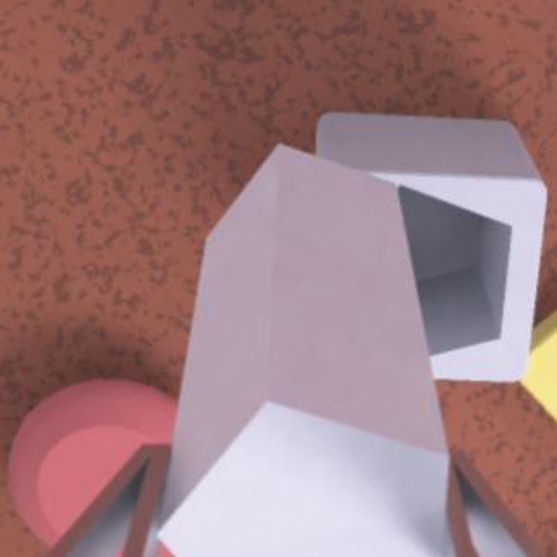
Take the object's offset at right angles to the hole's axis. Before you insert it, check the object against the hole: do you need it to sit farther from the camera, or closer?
Farther
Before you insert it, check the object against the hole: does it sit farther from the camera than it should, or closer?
Closer
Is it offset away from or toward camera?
Toward
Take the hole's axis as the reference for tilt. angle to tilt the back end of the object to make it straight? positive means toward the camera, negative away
+2°
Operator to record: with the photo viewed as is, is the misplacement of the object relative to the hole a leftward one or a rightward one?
Leftward
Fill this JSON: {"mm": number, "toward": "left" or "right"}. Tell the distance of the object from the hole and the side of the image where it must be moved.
{"mm": 17.2, "toward": "right"}
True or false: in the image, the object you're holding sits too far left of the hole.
True
